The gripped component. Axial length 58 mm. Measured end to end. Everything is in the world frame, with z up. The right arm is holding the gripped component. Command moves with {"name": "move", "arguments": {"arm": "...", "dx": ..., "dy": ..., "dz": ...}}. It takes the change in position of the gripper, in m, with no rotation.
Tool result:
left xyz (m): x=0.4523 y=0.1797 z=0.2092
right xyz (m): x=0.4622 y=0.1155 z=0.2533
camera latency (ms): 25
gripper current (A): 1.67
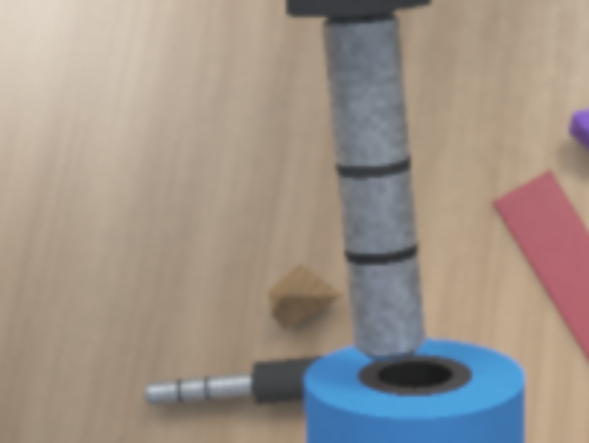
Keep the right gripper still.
{"name": "move", "arguments": {"arm": "right", "dx": 0.0000, "dy": 0.0000, "dz": 0.0000}}
